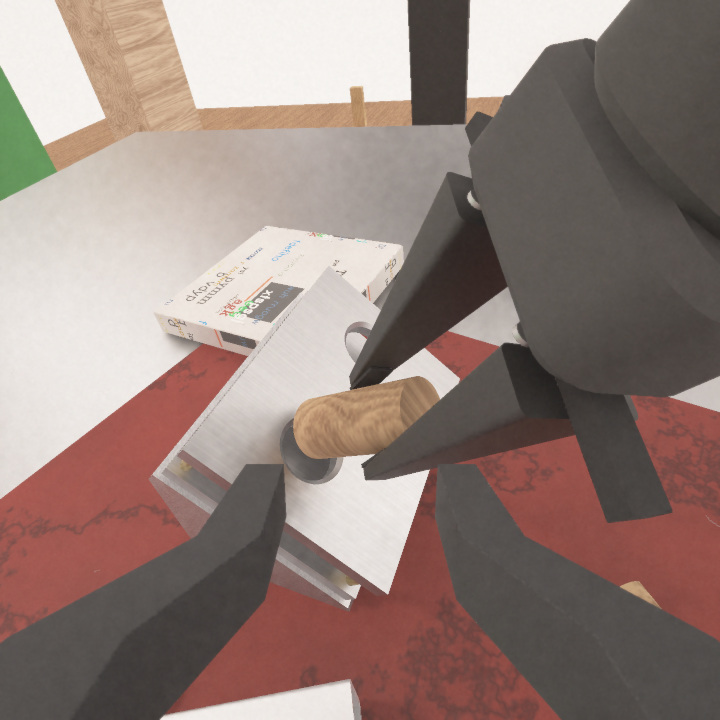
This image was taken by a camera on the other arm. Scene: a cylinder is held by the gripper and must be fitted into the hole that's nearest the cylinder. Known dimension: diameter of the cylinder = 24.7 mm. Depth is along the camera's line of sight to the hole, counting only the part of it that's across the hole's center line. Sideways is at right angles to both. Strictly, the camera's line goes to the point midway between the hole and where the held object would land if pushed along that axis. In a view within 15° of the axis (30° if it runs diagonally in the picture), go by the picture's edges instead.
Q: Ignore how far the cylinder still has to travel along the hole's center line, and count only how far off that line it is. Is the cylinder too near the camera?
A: No

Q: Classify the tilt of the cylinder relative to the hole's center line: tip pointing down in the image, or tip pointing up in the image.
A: up

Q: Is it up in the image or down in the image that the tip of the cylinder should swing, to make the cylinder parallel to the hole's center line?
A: down

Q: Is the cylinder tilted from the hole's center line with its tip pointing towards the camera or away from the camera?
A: towards
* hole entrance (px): (312, 448)
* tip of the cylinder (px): (316, 428)
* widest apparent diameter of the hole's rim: 62 px
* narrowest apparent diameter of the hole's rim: 52 px
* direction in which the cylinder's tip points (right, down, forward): [-0.73, 0.19, 0.66]
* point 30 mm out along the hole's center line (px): (351, 423)
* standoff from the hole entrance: 5 mm
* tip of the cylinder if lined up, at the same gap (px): (318, 444)
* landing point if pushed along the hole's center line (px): (311, 432)
